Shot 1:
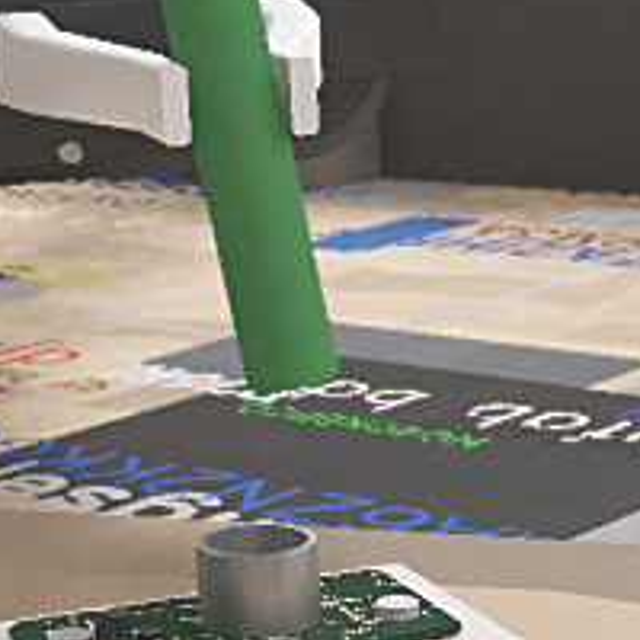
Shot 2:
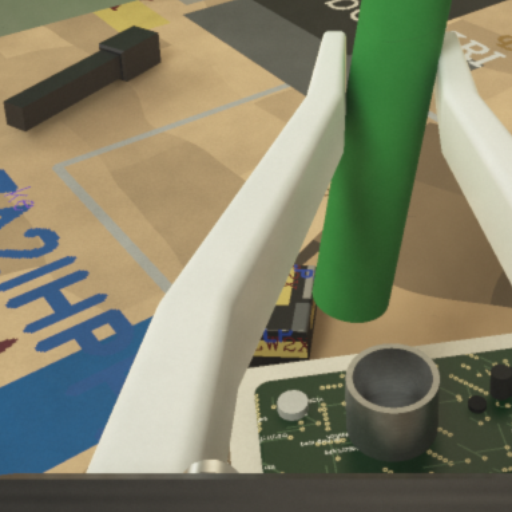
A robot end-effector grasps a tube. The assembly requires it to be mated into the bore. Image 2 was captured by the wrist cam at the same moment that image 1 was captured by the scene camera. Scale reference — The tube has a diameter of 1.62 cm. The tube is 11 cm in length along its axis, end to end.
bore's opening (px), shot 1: (255, 539)
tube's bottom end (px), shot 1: (293, 378)
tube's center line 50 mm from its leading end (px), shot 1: (231, 99)
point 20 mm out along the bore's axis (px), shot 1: (248, 426)
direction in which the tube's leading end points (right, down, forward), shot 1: [0.23, 0.96, 0.14]
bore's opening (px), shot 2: (392, 376)
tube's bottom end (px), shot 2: (350, 295)
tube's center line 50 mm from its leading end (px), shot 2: (390, 84)
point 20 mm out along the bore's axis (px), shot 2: (393, 305)
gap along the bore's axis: 0.0266 m
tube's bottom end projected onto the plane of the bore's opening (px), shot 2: (351, 393)
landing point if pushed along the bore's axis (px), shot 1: (302, 527)

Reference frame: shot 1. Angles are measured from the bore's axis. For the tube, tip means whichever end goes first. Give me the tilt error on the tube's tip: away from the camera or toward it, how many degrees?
Away from the camera, 1.9°

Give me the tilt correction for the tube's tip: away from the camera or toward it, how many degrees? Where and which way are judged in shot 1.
Toward the camera, 1.9°

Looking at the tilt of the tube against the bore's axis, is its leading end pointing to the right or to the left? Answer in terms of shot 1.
right

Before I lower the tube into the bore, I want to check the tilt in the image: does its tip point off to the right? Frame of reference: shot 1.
Yes

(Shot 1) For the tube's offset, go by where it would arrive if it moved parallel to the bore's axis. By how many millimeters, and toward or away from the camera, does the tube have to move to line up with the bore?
6.5 mm toward the camera.

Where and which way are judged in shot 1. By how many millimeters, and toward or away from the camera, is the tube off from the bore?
6.5 mm away from the camera.

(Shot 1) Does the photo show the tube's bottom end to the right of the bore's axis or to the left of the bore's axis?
right

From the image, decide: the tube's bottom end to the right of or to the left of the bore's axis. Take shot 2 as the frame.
left

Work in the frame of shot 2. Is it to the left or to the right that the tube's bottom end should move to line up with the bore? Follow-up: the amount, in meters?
right, 0.0091 m
